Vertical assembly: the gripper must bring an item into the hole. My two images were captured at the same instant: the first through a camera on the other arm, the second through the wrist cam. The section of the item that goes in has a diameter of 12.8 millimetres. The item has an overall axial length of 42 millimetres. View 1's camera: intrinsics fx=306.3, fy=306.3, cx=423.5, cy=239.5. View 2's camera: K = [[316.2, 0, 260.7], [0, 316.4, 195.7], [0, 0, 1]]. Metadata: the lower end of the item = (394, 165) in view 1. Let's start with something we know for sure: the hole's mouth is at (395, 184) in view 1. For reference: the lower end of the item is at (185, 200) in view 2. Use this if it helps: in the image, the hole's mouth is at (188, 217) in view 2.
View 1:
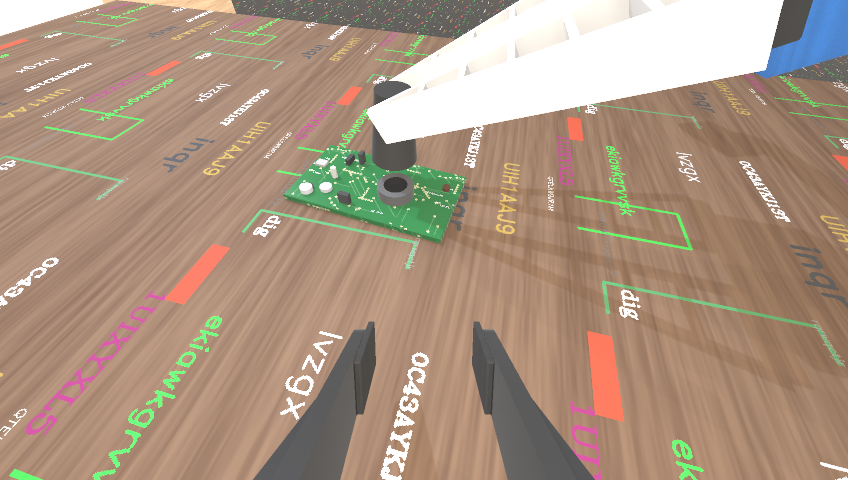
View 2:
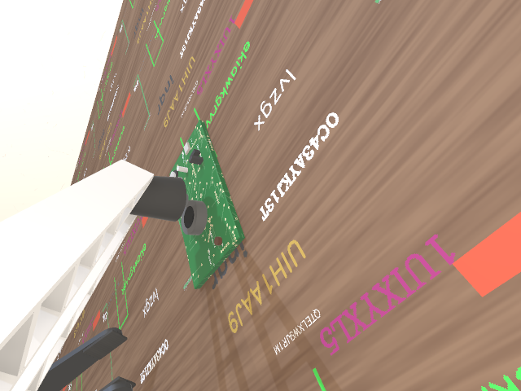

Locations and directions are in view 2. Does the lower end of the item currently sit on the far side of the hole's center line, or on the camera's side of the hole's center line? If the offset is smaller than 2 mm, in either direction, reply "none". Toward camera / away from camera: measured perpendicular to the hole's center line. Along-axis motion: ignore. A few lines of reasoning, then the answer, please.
View 2: tip at (185, 200), hole at (188, 217)
View 1: tip at (394, 165), hole at (395, 184)
Let g be the gap along the axis, d the offset away from view 2's camera, and s the offset downward in view 2
s ≈ -9.3 mm
In view 2 it looks 3.0 mm out along the axis: 0.9 g + 0.43 d + 0.01 s = 3.0
In view 1 it looks 0.1 mm across the axis (right is positive): -0.92 d + 0.4 s = 0.1
Solving: g = 5.4 mm, d = -4.2 mm
Answer: camera's side
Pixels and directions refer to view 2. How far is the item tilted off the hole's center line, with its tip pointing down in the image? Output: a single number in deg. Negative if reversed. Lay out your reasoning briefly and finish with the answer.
Tip at (185, 200)
20 mm back along its center line: (150, 196)
If it were straight, that would be at (150, 195)
The difference has a component of 0.8 px down in the image
At about 1.9 px/mm, that's 0.8 / 1.9 = 0.4 mm
Its tail end leans asin(0.4 / 20) = 1° that way, so its tip points up in the image
Answer: -1
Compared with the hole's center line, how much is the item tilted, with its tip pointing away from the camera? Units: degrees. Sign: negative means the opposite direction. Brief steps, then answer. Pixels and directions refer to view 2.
Tip at (185, 200)
20 mm back along its center line: (150, 196)
If it were straight, that would be at (150, 195)
The difference has a component of 0.4 px towards the camera
At about 0.64 px/mm, that's 0.4 / 0.64 = 0.6 mm
Its tail end leans asin(0.6 / 20) = 2° that way, so its tip points away from the camera
Answer: 2
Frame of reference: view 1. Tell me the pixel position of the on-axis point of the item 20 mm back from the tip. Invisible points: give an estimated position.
(394, 132)
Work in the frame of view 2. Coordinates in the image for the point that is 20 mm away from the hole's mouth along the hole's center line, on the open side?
(155, 213)
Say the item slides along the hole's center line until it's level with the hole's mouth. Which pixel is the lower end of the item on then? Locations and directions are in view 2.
(194, 201)
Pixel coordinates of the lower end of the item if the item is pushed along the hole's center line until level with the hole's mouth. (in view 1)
(394, 172)
